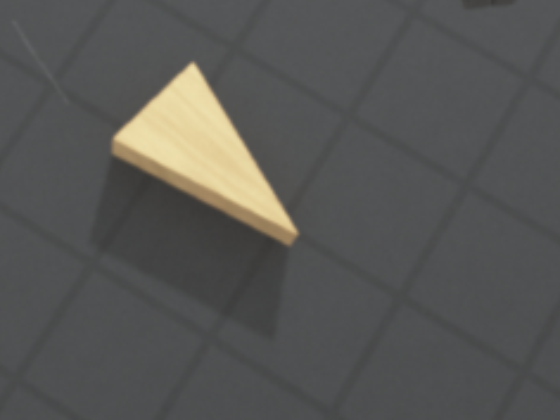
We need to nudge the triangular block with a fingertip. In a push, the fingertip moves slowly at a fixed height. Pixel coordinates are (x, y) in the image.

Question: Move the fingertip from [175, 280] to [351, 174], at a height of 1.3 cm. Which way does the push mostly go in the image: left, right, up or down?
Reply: right

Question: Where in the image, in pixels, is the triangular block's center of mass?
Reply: [198, 151]

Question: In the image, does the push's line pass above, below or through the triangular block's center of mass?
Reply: Below it

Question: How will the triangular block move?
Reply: It slides, and turns counterclockwise by about 40° (seen from above).
